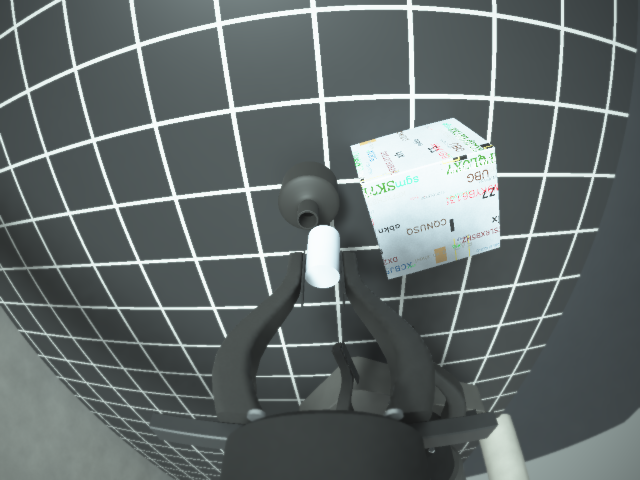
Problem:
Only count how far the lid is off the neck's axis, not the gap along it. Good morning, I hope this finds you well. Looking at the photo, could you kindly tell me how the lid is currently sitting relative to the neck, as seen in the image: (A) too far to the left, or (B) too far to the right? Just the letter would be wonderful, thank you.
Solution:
B
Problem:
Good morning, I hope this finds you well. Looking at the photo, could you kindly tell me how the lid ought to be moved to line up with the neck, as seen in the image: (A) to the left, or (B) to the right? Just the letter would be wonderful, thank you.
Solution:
A
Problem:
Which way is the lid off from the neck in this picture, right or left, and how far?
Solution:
Right, 9 mm
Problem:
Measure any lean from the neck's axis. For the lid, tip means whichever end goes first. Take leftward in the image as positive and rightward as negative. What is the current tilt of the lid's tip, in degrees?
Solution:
-2.0°
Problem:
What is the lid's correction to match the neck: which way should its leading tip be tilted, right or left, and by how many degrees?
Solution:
Left, 2.0 degrees
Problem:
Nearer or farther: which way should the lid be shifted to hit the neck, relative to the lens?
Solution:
Nearer
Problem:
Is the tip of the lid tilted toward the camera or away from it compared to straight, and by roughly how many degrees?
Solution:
Toward the camera, 8.7°
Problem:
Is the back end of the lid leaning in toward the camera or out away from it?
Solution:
away
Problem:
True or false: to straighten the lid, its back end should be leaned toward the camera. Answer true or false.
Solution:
true
